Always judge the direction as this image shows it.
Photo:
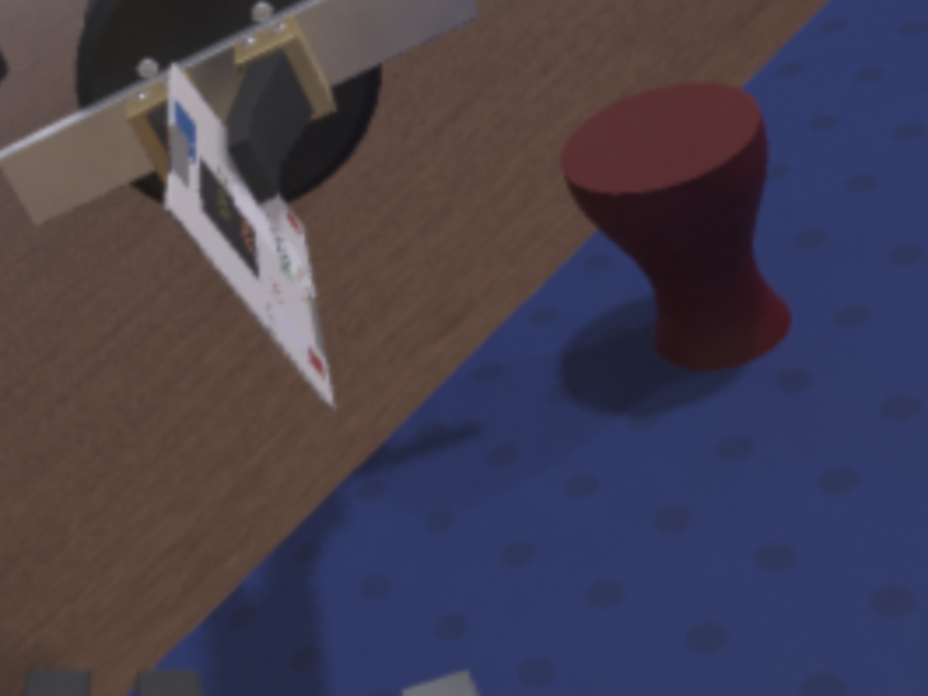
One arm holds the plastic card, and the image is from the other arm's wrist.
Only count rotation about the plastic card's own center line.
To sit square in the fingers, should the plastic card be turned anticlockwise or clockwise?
clockwise

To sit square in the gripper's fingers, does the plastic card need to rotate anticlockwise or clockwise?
clockwise
